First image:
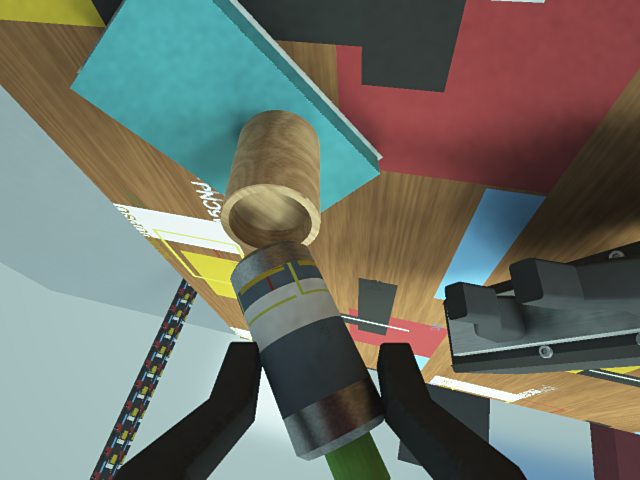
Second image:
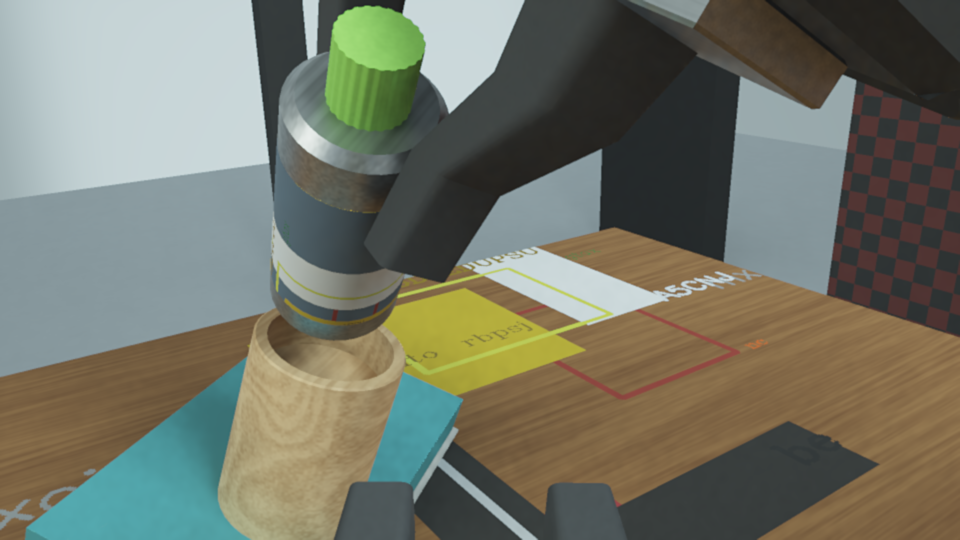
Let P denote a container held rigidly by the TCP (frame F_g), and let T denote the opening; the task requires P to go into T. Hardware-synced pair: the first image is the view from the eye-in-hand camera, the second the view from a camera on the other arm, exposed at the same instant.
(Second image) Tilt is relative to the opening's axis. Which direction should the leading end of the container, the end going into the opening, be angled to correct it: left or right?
left
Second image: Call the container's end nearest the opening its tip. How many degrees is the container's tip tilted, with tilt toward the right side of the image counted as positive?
2°
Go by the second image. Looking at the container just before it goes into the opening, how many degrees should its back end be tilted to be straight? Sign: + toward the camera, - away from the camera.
-30°
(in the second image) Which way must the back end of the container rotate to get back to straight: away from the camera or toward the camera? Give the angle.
Away from the camera, 30°
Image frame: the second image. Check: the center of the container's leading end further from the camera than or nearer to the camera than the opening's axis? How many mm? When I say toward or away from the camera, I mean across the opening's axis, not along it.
Nearer, 1.5 mm
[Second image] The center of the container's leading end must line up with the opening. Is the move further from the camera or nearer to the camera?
Further
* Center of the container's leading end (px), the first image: (268, 260)
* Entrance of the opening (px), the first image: (270, 223)
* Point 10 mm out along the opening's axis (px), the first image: (267, 246)
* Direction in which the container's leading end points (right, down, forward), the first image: [-0.42, -0.82, 0.39]
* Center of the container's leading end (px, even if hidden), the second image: (334, 289)
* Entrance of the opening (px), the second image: (332, 342)
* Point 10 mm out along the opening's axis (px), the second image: (342, 303)
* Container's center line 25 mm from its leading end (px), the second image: (347, 218)
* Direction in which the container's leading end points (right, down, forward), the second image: [-0.24, 0.54, 0.80]
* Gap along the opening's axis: 13.5 mm
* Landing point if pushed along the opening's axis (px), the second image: (319, 343)
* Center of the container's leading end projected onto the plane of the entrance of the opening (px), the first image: (271, 229)
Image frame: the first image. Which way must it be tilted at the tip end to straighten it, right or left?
right
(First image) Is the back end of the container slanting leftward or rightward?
It slants rightward.
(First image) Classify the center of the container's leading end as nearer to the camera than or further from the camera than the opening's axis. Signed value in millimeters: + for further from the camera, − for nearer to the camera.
+2.8
